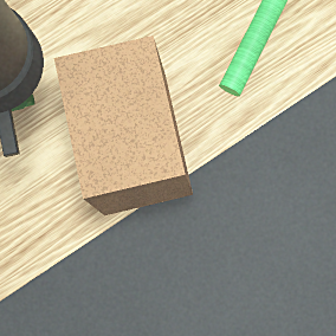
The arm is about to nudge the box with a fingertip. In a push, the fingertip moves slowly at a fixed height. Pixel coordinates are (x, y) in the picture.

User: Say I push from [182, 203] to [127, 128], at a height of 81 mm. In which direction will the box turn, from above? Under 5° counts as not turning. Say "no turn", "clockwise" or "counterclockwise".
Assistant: no turn
